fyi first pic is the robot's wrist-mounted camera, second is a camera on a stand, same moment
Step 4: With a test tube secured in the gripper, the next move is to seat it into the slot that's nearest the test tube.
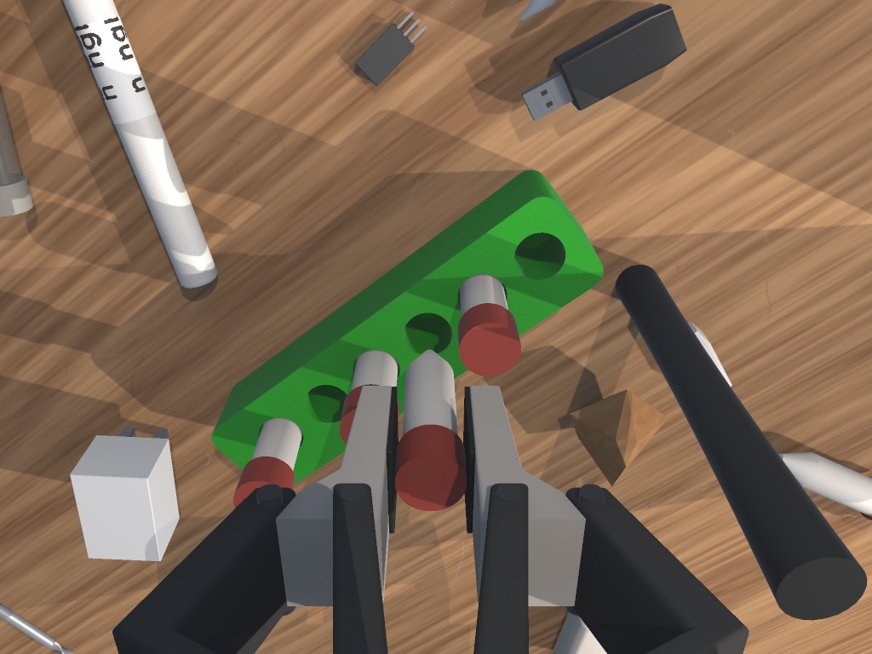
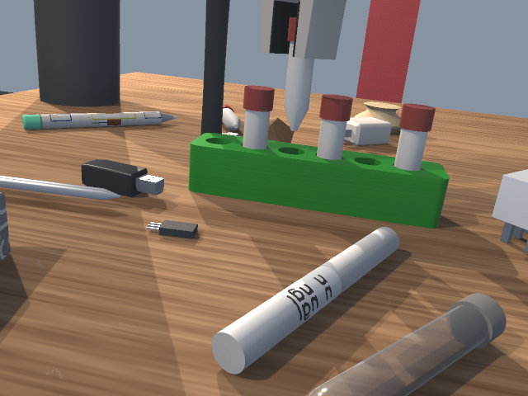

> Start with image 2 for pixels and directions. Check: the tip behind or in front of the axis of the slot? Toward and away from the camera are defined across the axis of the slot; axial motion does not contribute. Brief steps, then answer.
Image 2: tip at (293, 130), slot at (291, 150)
Image 1: tip at (429, 354), slot at (427, 334)
Let g be the gap along the axis, d the offset away from image 2's camera, and s the offset to the right in image 2
s ≈ 0.0 mm
In image 2 it looks 10.9 mm out along the axis: 0.97 g + 0.25 d = 10.9
In image 1 it looks 0.5 mm across the axis (right is positive): 0.71 d - 0.7 s = 0.5
Solving: g = 11.1 mm, d = 0.7 mm
Final answer: Behind

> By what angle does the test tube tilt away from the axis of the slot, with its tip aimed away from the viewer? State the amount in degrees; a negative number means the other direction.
0
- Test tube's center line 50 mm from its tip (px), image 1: (430, 466)
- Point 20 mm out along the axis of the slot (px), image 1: (427, 369)
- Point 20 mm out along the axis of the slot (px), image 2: (295, 113)
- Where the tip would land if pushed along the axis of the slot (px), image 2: (291, 150)
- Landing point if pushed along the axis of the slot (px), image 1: (429, 335)
